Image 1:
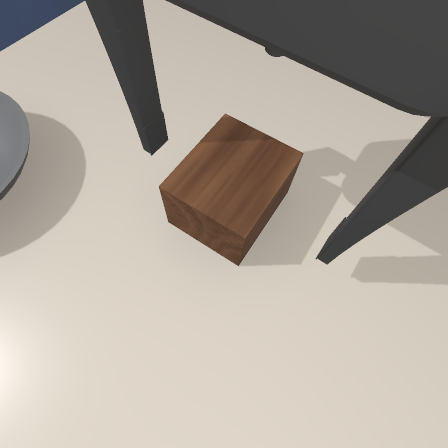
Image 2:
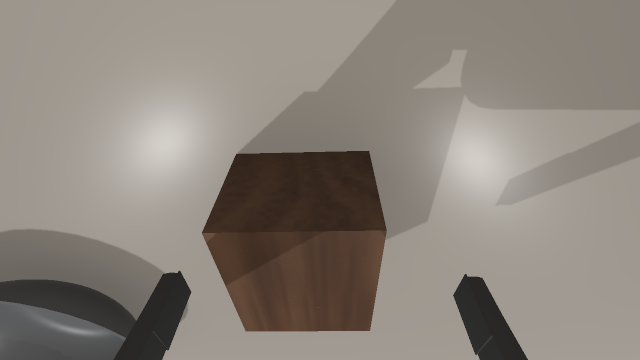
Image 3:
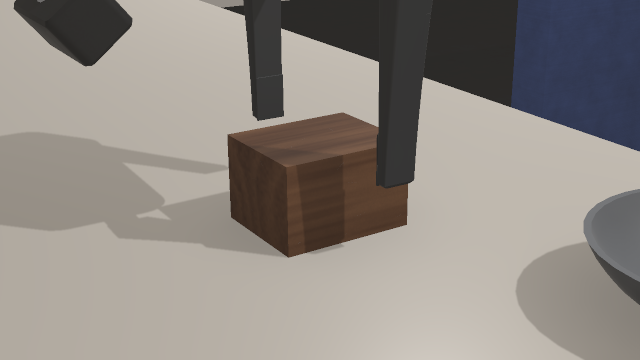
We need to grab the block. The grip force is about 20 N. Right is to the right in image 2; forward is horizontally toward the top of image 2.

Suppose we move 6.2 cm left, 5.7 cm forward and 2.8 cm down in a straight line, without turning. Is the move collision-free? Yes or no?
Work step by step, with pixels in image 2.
Path of the gripper's tip: [321, 283] to [145, 118]
Height above the table: 3.3 cm to 0.5 cm
After 5.0 cm, a finger hits the block at [371, 210].
Answer: No
